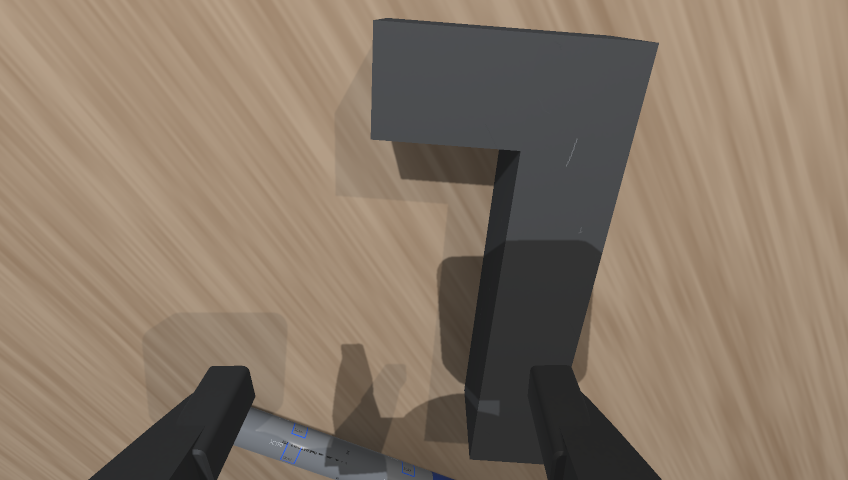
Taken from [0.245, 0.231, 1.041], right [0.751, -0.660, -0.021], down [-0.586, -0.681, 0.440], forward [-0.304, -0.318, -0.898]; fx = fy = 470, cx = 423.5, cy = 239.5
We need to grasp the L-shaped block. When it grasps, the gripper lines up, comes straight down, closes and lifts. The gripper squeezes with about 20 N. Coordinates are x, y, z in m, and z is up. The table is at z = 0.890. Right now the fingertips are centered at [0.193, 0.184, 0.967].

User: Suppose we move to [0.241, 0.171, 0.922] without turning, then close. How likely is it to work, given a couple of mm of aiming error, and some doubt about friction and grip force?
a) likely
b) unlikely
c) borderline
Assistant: c

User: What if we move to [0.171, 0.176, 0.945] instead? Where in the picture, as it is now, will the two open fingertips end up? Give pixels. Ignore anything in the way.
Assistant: [251, 382] and [462, 381]

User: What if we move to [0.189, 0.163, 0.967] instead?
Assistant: [315, 446] and [570, 447]

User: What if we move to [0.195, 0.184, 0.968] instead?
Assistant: [257, 380] and [536, 379]
